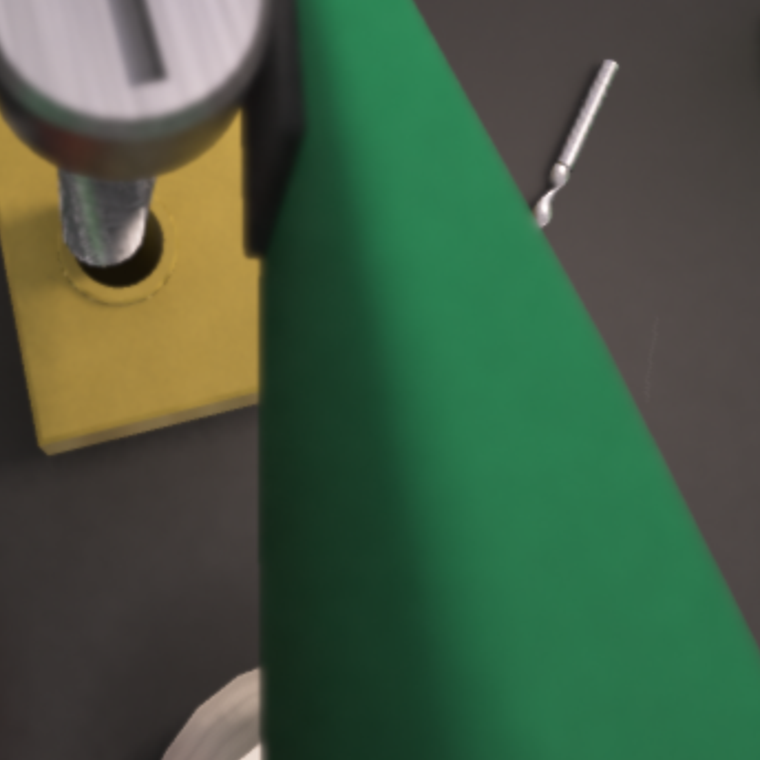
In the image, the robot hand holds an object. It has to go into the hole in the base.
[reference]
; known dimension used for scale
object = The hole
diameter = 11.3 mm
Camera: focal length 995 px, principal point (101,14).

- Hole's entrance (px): (118,240)
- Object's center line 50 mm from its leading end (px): (116,67)
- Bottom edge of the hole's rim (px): (118,288)
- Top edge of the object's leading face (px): (102,186)
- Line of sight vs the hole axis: 13 degrees
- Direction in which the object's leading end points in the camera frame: [-0.02, 0.43, 0.90]
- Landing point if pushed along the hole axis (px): (102,231)
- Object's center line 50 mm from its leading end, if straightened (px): (116,67)
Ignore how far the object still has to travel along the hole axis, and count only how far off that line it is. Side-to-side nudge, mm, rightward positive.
1.9 mm
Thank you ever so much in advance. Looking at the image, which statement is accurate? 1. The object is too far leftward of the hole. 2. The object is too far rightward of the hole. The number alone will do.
1
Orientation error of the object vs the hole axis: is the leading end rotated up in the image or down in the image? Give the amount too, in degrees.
0 degrees
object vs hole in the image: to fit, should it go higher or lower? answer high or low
low
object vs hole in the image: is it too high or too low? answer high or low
high
